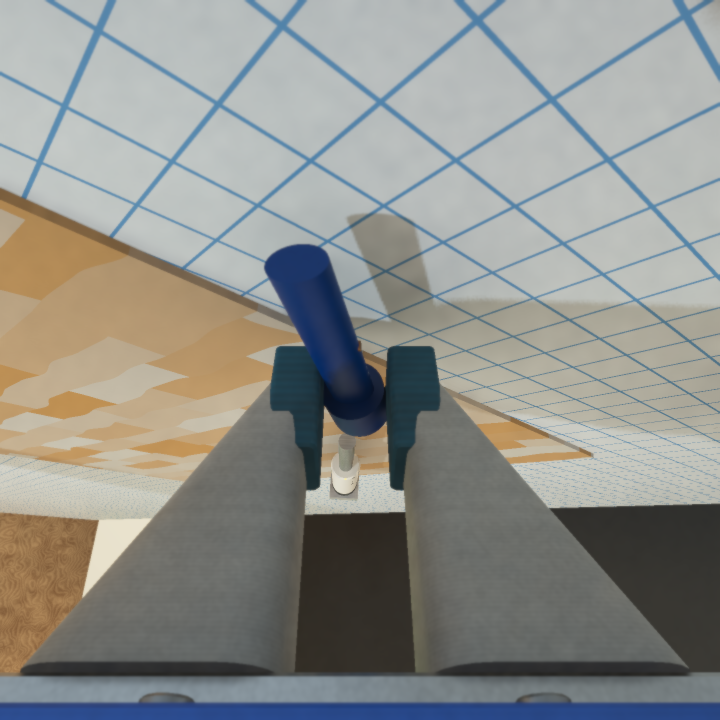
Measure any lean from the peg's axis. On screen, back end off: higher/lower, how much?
Higher, 6°
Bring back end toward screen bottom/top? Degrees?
Toward screen bottom, 6°
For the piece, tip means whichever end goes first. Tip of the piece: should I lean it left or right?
Left.
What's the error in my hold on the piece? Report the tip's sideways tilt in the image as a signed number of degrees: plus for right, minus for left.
11°
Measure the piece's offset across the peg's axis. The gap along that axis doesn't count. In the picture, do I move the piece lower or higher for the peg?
Move it higher in the picture.
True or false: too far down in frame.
True
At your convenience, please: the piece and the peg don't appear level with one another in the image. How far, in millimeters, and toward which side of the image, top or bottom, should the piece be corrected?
Toward the top, 3.3 mm
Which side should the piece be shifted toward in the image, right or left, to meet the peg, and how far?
Left, 2.2 mm
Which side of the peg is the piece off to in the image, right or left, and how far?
Right, 2.2 mm
